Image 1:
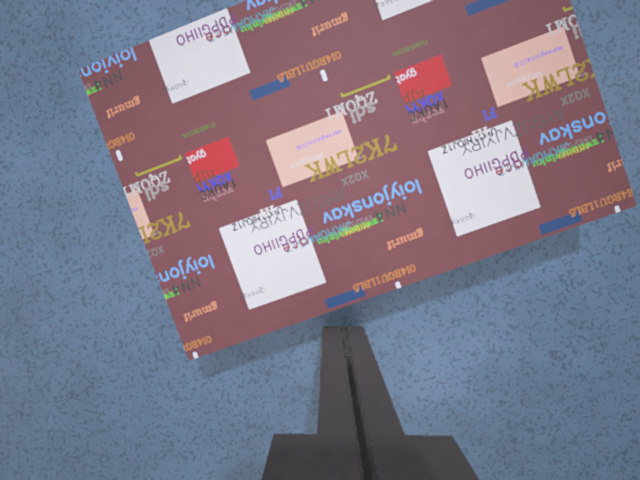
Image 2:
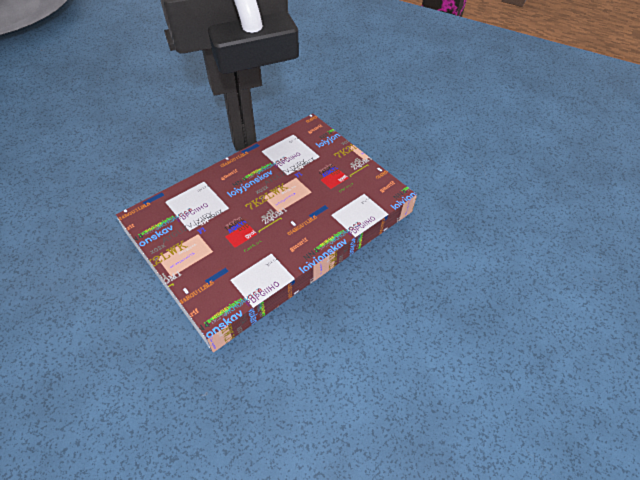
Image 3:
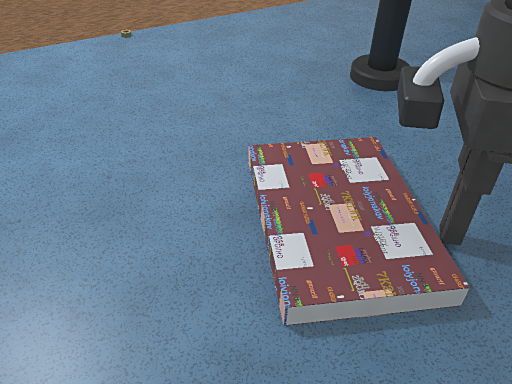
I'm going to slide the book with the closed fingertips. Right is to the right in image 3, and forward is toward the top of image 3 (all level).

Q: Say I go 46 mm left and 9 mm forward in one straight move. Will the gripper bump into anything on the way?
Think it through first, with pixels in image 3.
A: Path of the gripper's tip: (449, 236) to (399, 229)
Height above the table: 6 mm to 6 mm
After 13 mm, a finger hits the book at (431, 226).
Answer: Yes
